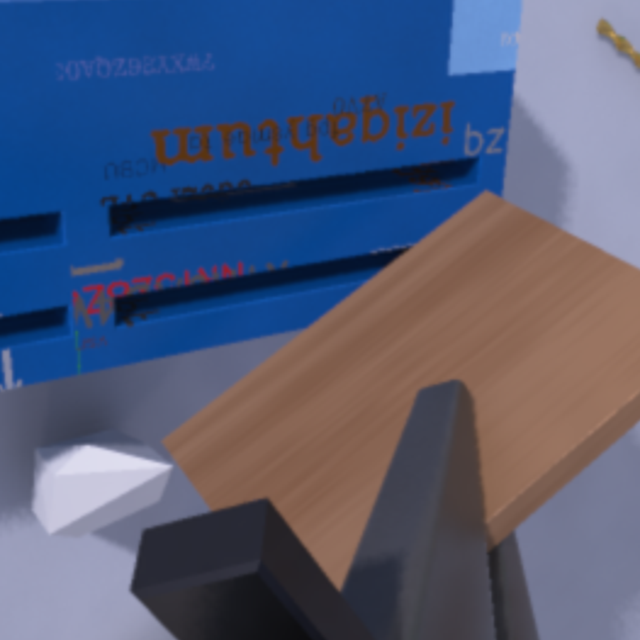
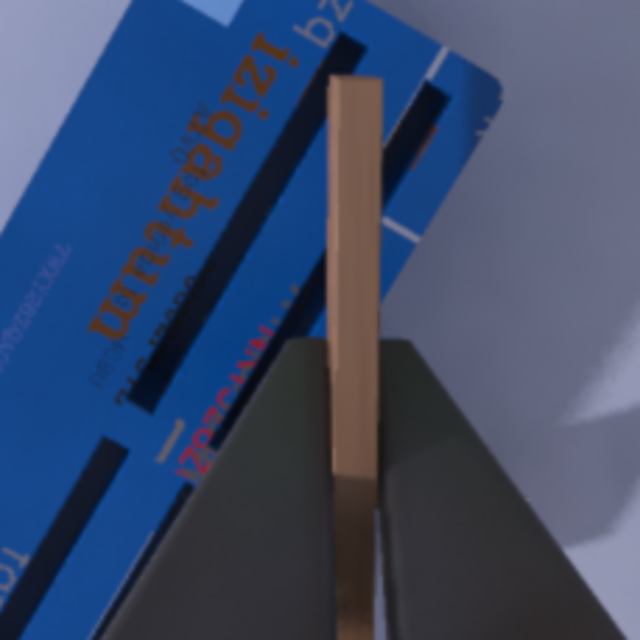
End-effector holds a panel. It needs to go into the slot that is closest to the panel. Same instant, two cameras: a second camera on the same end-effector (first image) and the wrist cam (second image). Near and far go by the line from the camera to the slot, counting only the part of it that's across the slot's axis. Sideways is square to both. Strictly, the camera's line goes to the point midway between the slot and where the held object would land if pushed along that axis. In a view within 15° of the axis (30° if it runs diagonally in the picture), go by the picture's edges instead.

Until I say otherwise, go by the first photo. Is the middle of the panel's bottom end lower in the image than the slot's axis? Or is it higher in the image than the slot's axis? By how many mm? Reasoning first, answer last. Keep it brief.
Leading end at (335, 320), slot at (309, 278)
Gap along the axis ≈ 12.0 mm
Pushed straight in, it lands at (303, 293)
Its miss has a component of 15.3 px down in the image
Scale that way ≈ 5.71 px/mm
Offset = 15.3 / 5.71 = 2.7 mm
Answer: Lower, 2.7 mm
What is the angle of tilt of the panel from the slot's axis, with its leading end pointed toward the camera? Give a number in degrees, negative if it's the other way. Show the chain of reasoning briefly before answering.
If it were straight, the panel would be seen about 38° from end-on
It's seen about 37° from end-on
Its back end leans 38 - 37 = 1° toward the camera, so its leading end points away from the camera
Answer: -1
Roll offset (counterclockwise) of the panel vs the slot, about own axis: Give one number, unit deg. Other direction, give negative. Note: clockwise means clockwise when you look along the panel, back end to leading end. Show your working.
Across its leading end, its midline runs from (168, 449) to (490, 200)
Matched to the slot, that would run from (135, 360) to (502, 286)
So it's rolled about 30° counterclockwise
Answer: 30
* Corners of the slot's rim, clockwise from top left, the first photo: (115, 298), (472, 236), (470, 261), (116, 327)
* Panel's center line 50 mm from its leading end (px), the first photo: (513, 467)
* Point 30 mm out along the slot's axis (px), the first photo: (398, 350)
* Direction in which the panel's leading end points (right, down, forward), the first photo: [-0.50, -0.38, 0.78]
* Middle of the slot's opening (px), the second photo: (328, 274)
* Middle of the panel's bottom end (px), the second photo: (342, 302)
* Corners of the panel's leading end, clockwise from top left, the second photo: (329, 75), (361, 75), (355, 519), (324, 519)
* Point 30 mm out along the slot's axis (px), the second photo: (335, 310)
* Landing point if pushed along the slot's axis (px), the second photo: (339, 288)
